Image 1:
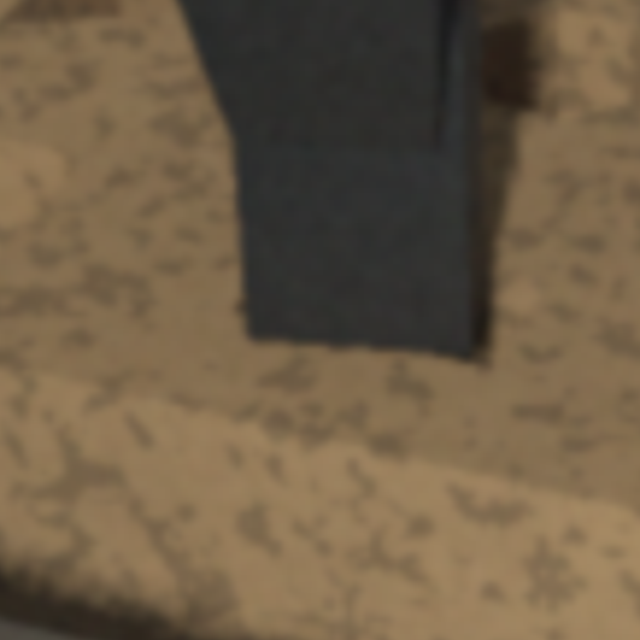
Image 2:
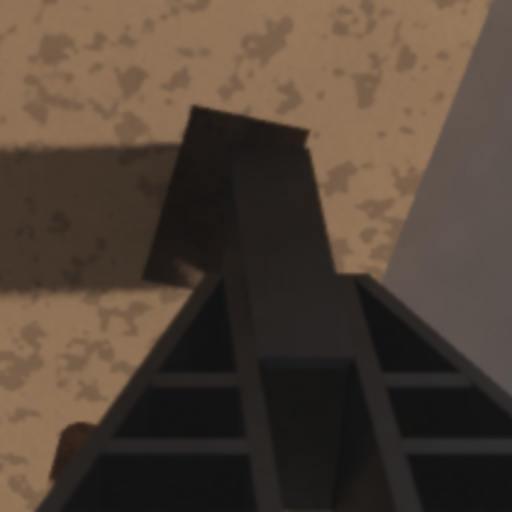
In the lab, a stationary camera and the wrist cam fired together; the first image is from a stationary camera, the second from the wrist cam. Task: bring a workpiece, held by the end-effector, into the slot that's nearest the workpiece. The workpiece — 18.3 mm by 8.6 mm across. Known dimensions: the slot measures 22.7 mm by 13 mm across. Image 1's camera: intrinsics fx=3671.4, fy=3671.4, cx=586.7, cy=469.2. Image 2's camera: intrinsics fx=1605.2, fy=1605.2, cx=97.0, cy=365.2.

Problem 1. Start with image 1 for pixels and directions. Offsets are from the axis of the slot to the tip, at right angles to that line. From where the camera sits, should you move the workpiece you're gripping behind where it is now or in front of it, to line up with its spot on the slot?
Behind
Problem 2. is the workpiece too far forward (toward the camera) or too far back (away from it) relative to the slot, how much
too far forward, 4 mm
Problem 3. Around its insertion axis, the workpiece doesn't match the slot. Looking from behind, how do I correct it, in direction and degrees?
Clockwise by 13°
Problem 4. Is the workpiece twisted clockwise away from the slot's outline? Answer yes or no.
No
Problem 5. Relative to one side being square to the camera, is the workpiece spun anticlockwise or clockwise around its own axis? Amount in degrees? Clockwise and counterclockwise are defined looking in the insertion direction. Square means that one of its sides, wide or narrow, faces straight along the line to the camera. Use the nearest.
Clockwise, 12°
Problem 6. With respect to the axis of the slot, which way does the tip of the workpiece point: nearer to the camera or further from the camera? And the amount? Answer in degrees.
Further, 1°
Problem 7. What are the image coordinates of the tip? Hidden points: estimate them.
(367, 323)
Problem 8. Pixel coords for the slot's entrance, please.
(389, 297)
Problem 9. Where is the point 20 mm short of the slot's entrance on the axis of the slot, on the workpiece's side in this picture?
(384, 86)
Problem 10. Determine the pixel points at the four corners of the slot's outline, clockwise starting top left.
(294, 229), (547, 283), (489, 368), (230, 311)
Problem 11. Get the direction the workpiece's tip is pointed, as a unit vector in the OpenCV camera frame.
[0.00, 0.79, 0.61]
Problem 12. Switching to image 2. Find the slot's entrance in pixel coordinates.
(223, 207)
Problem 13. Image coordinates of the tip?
(263, 217)
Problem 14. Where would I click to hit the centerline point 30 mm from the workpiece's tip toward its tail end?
(289, 383)
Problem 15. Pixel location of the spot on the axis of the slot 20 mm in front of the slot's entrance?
(232, 309)
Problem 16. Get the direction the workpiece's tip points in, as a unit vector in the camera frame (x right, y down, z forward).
[0.00, -0.60, 0.80]
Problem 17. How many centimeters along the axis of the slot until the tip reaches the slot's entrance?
0.0 cm
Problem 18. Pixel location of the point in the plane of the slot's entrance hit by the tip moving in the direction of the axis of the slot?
(263, 216)
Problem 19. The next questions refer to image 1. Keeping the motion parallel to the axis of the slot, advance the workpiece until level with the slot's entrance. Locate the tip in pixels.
(367, 326)
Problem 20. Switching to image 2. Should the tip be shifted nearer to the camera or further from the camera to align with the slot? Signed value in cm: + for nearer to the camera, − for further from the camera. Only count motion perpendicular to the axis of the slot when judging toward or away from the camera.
+0.2
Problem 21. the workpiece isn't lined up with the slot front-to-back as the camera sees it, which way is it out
back, away from the camera
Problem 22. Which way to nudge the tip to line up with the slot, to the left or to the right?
Left
